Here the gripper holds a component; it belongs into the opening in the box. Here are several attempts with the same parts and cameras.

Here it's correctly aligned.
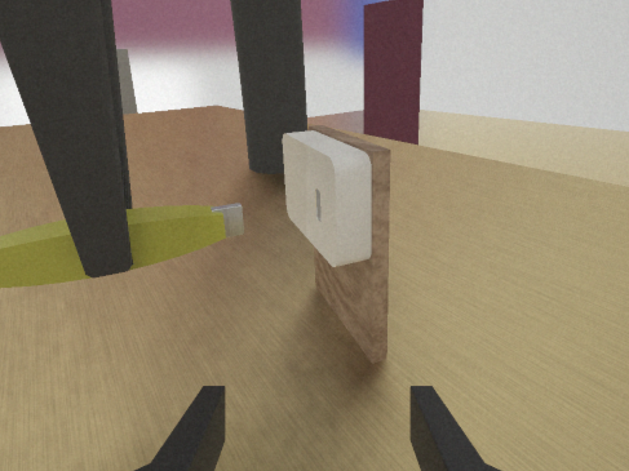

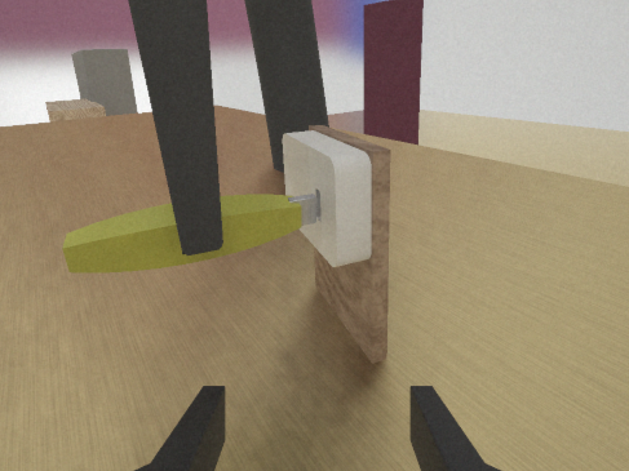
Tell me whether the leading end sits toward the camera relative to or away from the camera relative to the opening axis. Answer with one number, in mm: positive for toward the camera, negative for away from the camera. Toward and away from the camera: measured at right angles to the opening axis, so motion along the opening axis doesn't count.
2.6

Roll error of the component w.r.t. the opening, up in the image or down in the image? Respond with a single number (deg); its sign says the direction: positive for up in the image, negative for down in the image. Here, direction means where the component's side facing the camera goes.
-8

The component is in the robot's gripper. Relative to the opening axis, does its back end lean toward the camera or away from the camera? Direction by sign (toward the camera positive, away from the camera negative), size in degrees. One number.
0

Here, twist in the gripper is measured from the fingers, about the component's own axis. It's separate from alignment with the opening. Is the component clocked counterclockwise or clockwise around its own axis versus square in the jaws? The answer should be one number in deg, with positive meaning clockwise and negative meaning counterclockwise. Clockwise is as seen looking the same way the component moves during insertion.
24

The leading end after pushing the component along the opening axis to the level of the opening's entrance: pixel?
(321, 207)

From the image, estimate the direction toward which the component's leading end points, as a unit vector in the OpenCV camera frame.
[0.93, -0.14, 0.35]

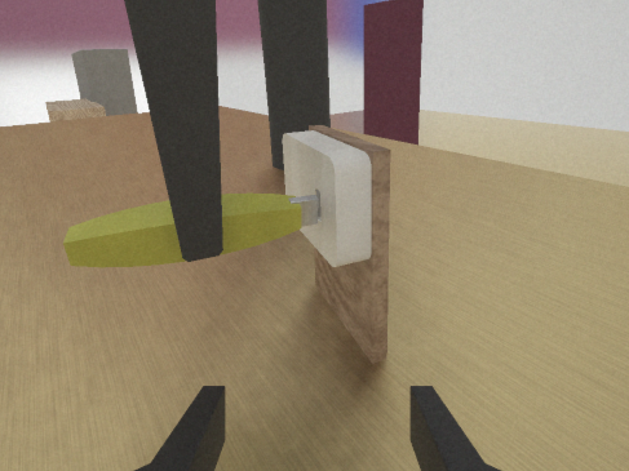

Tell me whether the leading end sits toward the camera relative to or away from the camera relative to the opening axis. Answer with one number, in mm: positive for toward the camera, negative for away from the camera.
4.4

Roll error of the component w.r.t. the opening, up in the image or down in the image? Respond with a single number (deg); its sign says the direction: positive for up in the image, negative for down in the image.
-12

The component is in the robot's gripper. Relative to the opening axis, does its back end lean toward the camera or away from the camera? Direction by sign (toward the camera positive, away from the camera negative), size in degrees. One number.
-3

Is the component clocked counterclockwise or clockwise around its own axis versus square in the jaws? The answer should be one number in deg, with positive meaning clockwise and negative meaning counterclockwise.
12

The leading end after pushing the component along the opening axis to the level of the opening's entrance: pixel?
(323, 208)

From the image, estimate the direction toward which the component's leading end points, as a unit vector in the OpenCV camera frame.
[0.95, -0.12, 0.29]

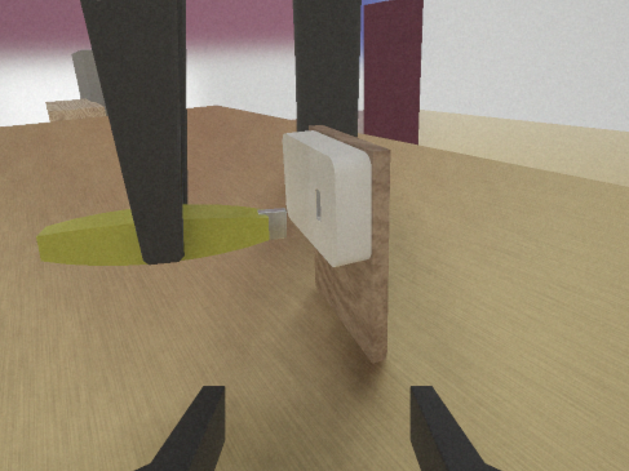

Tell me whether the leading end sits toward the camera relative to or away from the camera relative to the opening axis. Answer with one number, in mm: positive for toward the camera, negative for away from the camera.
-2.5

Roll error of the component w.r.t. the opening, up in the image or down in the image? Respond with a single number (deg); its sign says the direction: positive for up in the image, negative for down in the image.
0

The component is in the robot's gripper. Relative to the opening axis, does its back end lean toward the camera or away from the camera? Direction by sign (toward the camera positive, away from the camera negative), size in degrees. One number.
-6

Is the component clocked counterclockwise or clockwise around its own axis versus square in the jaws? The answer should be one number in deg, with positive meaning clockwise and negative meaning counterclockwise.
0

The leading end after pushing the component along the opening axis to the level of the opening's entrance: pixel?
(318, 217)

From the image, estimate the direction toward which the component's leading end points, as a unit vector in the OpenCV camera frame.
[0.97, -0.06, 0.23]

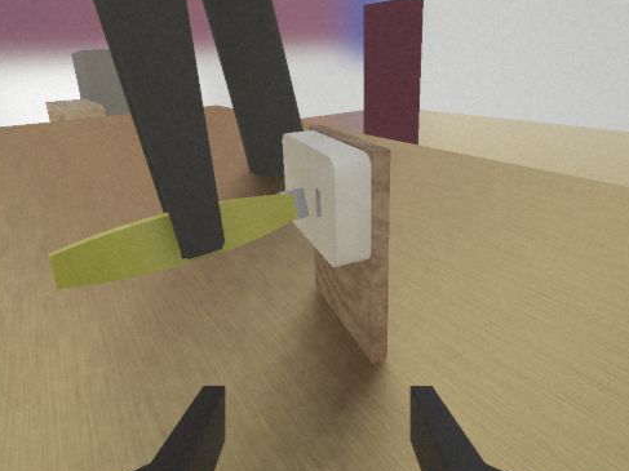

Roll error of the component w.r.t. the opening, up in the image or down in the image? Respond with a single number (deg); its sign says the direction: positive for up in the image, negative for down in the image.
17

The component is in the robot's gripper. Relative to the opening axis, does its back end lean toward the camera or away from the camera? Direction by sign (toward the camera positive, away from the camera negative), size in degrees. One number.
15

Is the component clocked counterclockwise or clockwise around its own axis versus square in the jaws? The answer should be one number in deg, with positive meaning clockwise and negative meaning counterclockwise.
0

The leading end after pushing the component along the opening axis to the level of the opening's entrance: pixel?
(317, 199)

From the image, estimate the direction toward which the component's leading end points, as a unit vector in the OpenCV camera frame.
[0.79, -0.19, 0.58]

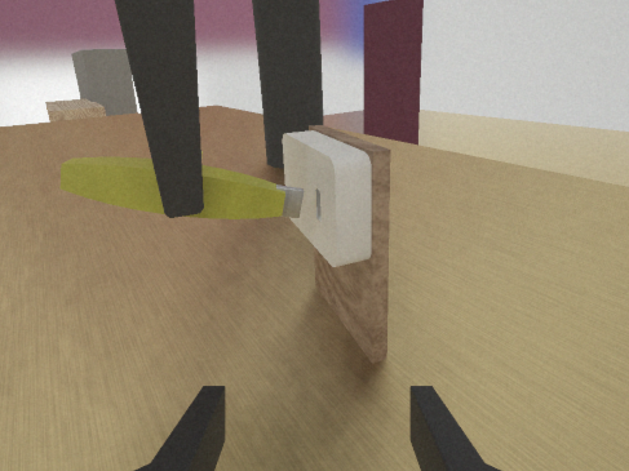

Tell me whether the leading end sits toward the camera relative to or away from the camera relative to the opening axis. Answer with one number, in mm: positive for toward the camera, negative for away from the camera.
0.6

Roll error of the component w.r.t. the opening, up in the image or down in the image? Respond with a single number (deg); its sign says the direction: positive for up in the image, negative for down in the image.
0

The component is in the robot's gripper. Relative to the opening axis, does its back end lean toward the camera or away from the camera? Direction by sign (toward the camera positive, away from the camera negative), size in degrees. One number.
-7

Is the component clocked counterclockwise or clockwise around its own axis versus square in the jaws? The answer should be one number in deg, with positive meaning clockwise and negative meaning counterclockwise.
2

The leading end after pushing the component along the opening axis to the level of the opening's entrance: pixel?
(318, 200)

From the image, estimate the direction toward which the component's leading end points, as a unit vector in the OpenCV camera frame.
[0.97, 0.14, 0.19]

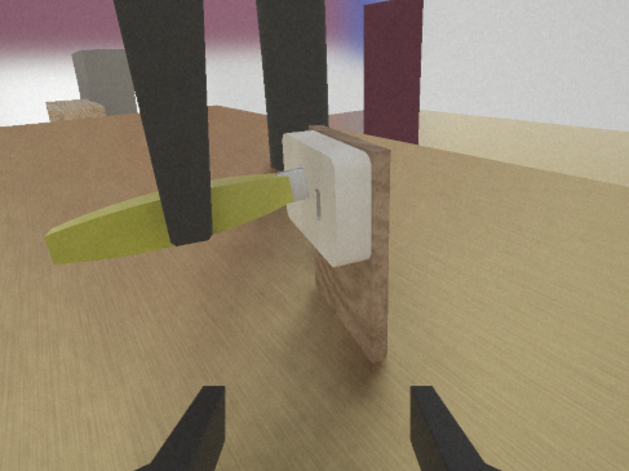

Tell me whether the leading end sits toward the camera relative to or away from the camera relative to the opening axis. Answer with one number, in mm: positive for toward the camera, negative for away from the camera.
6.8

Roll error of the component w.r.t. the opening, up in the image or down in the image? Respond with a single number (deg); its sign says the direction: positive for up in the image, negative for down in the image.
6

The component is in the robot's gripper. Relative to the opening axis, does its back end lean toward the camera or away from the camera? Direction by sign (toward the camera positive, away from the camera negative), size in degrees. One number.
-2

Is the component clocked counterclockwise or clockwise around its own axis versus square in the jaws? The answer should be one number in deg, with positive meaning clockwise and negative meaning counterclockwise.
-6

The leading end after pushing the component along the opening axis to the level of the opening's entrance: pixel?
(321, 179)

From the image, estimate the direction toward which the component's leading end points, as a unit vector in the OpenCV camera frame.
[0.92, -0.23, 0.32]

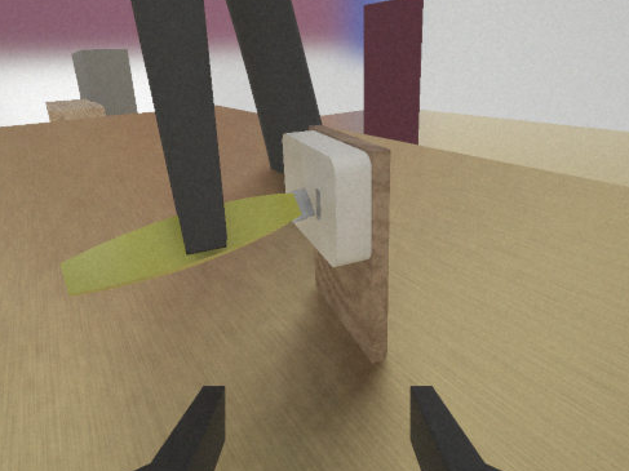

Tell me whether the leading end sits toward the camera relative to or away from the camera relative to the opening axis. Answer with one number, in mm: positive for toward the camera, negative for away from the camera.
-0.7

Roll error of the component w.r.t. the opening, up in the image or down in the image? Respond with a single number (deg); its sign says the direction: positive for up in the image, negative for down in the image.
32

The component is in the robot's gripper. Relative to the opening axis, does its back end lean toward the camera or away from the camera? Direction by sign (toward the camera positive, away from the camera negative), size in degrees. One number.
10

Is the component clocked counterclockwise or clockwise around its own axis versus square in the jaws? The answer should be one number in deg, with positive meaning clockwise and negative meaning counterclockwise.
-2

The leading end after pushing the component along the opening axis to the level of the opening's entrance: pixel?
(316, 200)

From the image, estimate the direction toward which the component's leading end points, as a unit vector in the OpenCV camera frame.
[0.83, -0.24, 0.51]
